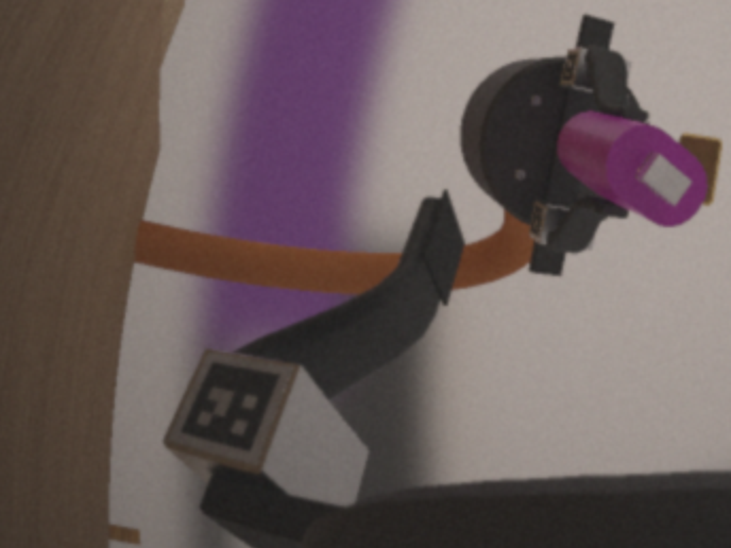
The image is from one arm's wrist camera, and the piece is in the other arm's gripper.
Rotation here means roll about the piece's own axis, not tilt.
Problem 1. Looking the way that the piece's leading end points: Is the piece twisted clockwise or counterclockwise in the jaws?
counterclockwise
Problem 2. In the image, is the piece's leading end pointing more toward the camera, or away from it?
toward
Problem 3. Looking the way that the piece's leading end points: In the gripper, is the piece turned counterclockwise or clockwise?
counterclockwise
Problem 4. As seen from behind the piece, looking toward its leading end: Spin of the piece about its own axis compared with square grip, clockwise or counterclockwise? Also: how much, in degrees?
counterclockwise, 26.0°
